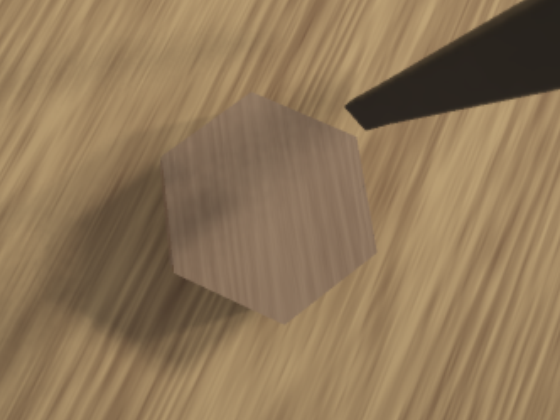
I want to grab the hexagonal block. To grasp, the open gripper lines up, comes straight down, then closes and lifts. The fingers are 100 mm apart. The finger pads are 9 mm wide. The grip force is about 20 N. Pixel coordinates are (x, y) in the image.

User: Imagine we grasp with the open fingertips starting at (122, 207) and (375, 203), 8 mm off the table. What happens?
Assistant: It's held firmly, and lifts cleanly.
